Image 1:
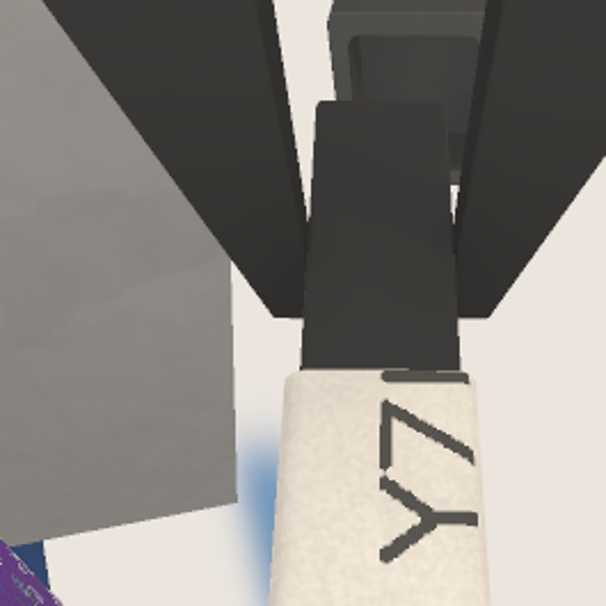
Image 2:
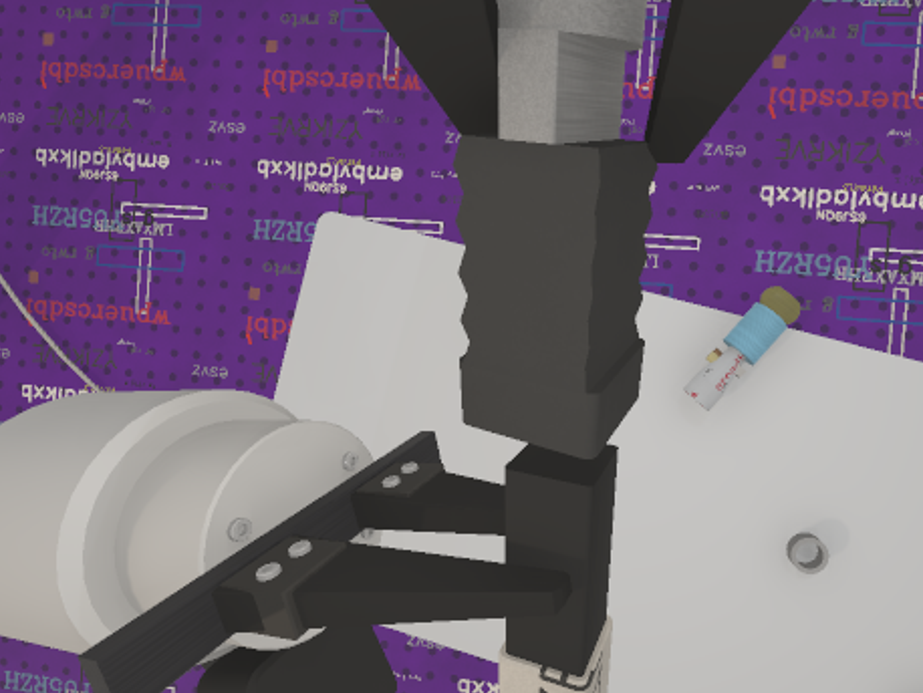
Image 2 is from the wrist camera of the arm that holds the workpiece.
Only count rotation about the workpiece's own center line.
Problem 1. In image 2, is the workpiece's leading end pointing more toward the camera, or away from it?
Away
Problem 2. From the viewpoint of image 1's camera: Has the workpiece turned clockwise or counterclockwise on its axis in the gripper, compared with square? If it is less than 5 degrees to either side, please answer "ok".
Counterclockwise
